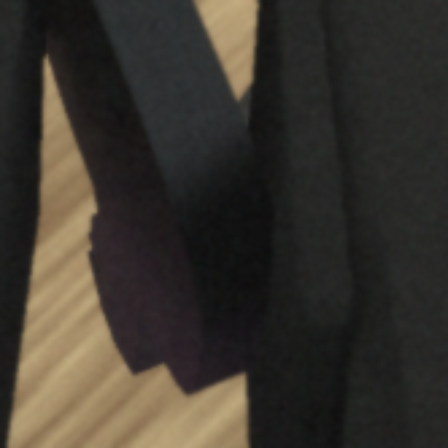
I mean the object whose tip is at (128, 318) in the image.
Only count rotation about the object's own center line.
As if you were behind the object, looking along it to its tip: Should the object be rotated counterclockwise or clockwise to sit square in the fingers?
Clockwise
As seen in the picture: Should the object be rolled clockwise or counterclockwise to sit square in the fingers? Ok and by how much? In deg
Clockwise, 24.3°
